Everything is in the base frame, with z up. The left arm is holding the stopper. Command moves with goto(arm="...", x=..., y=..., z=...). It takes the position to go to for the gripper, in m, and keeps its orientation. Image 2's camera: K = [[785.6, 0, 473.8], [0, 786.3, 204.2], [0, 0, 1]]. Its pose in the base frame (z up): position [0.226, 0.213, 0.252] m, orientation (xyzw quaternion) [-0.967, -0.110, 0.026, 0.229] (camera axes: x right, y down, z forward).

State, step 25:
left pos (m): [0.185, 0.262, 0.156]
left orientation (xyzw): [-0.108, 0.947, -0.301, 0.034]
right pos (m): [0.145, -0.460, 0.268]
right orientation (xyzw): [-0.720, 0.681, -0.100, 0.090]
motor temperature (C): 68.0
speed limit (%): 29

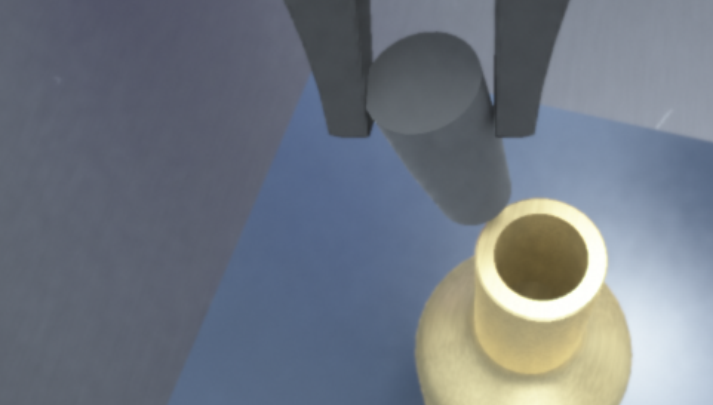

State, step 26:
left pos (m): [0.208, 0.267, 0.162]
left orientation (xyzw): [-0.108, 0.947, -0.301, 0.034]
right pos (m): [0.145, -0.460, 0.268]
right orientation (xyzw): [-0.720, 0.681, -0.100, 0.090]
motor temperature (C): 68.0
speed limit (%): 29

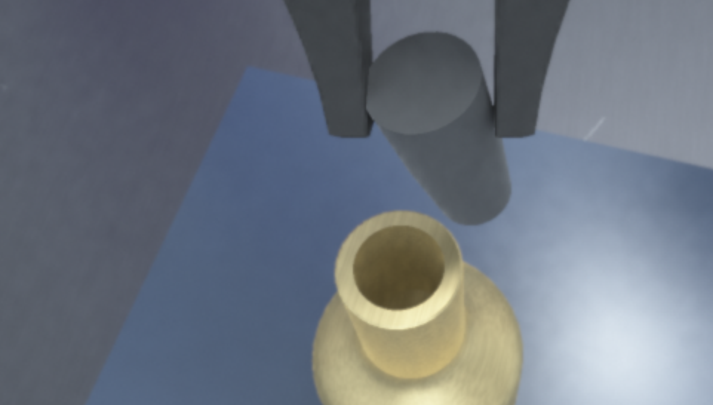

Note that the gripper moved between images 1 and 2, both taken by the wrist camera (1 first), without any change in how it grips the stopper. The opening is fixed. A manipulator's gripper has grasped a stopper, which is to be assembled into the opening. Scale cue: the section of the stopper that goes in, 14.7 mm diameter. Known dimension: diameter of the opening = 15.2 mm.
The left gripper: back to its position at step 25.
goto(arm="left", x=0.185, y=0.262, z=0.156)

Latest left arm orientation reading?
[-0.108, 0.947, -0.301, 0.034]
